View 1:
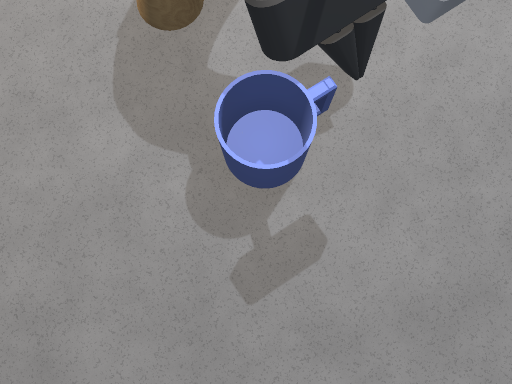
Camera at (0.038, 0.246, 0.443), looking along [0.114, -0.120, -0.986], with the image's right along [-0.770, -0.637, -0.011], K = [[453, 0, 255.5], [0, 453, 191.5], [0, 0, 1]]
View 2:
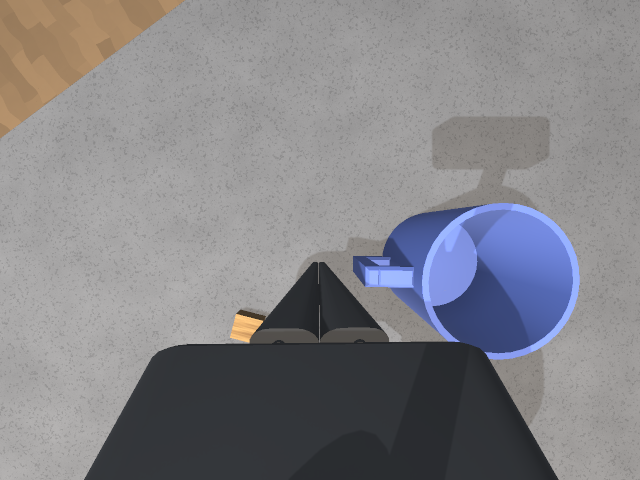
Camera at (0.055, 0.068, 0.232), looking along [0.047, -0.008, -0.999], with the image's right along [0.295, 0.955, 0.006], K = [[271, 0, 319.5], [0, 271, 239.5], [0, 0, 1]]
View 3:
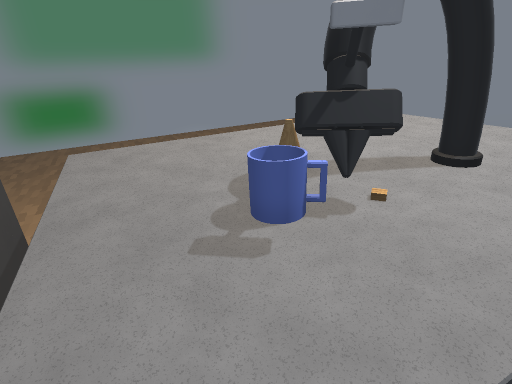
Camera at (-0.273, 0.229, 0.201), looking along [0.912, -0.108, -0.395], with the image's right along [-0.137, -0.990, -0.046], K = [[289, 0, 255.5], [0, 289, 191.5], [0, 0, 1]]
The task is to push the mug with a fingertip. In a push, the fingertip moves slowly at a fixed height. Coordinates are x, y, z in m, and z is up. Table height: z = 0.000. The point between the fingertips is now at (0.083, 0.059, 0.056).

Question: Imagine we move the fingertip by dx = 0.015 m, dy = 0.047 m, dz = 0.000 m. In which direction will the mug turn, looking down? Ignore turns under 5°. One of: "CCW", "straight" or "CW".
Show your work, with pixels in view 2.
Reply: The push goes from (318, 271) to (393, 272).
In view 2, it goes mostly right.
The center of mass is at (443, 267). Projected to the push's height, it's at (456, 271).
The push's line passes through the center of mass.
Pushing right, through the center of mass, slides it with almost no turn.
Answer: straight

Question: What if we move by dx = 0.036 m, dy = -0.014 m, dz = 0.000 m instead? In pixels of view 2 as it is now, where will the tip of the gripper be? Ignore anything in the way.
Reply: (314, 328)

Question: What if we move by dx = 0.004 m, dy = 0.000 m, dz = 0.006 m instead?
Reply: (320, 278)

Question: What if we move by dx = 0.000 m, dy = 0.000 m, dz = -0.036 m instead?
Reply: (318, 264)

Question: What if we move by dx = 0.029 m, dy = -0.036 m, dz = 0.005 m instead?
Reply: (279, 332)
